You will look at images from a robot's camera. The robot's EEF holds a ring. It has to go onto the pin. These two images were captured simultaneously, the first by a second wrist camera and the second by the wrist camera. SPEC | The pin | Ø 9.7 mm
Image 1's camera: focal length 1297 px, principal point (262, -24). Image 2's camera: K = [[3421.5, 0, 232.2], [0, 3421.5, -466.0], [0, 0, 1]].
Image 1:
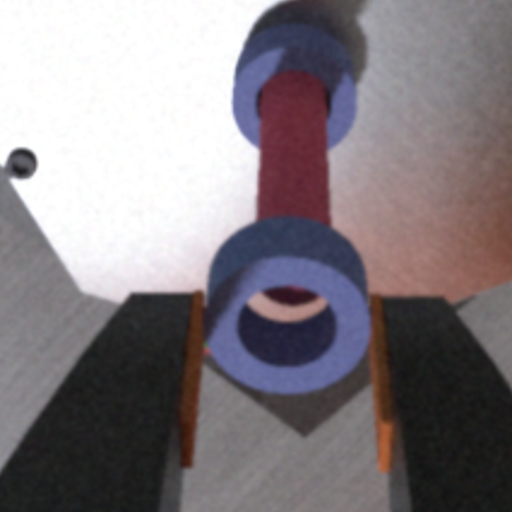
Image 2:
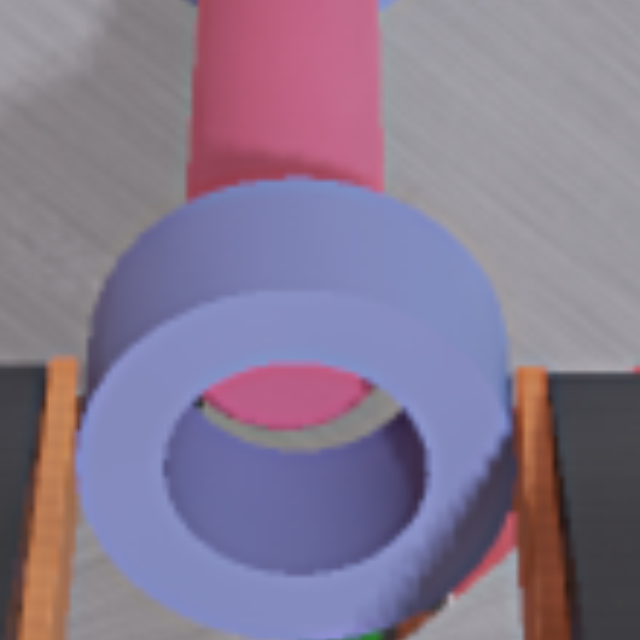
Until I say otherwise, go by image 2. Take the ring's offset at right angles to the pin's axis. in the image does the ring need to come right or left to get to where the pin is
left
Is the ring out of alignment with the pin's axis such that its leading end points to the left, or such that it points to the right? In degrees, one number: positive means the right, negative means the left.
0
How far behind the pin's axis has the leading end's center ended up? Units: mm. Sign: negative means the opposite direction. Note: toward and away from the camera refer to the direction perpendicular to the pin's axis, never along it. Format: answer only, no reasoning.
-1
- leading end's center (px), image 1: (287, 281)
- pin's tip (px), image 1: (293, 277)
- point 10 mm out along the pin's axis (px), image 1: (292, 332)
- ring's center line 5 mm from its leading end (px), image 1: (287, 308)
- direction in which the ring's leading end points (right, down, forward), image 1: [0.02, -0.40, 0.92]
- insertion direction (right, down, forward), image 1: [0.02, -0.40, 0.92]
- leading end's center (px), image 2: (297, 349)
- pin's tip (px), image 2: (282, 356)
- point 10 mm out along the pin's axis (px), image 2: (280, 503)
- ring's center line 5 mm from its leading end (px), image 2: (296, 420)
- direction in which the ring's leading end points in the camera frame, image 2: [0.03, -0.41, 0.91]
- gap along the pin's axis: 0 mm
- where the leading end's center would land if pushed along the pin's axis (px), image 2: (297, 347)
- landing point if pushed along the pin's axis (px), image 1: (287, 281)
